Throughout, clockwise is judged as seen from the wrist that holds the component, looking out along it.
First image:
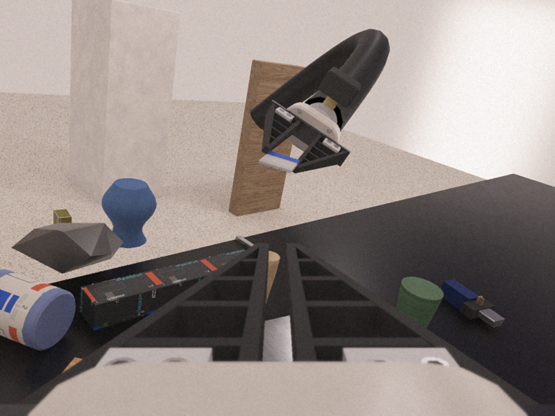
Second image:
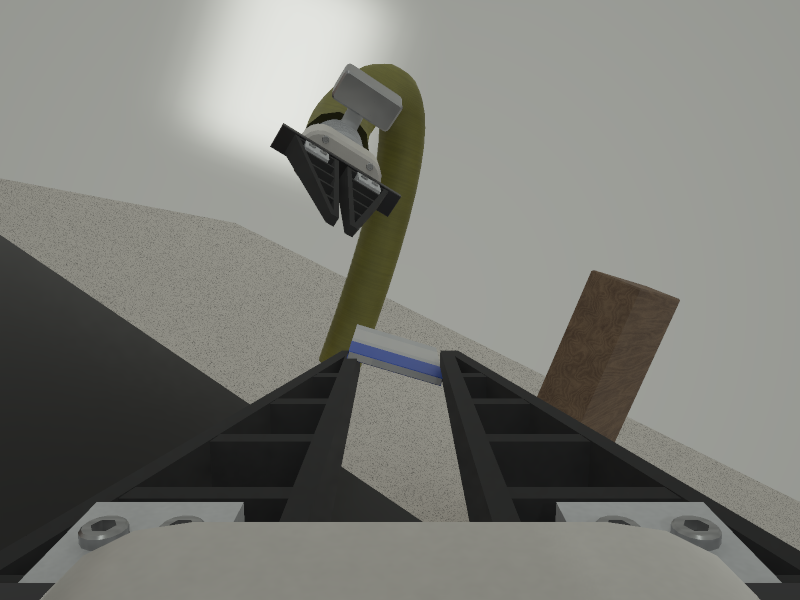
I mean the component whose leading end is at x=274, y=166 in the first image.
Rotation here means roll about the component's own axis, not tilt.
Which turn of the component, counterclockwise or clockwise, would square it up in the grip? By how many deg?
Counterclockwise, 17 deg

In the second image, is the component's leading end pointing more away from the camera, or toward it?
Away

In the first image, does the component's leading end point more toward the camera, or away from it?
Toward
